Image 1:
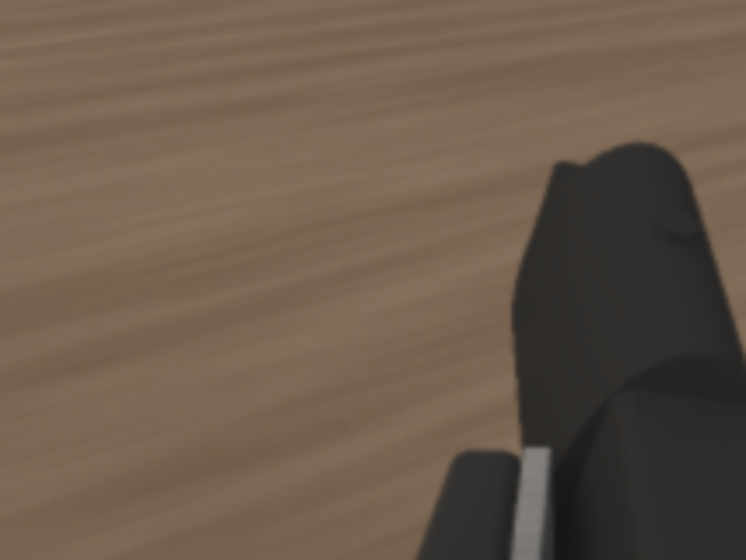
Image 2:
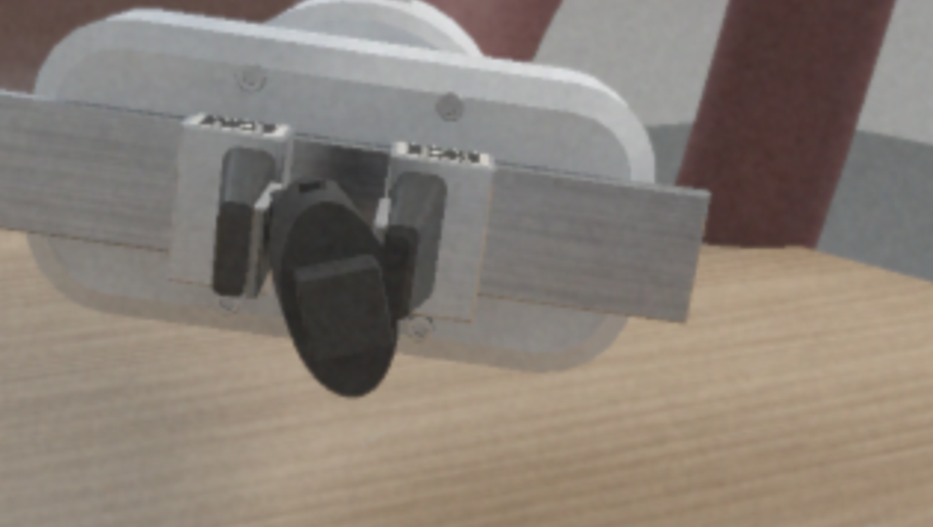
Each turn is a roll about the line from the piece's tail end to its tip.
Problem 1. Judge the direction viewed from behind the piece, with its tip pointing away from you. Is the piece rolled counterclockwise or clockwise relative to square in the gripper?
clockwise

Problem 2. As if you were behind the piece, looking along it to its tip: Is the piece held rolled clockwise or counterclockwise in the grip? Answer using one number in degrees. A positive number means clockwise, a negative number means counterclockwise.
+18

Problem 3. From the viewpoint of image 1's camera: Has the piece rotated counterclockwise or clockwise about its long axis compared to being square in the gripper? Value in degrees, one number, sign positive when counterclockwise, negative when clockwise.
-18

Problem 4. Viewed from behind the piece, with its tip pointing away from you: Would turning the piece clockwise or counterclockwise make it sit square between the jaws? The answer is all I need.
counterclockwise
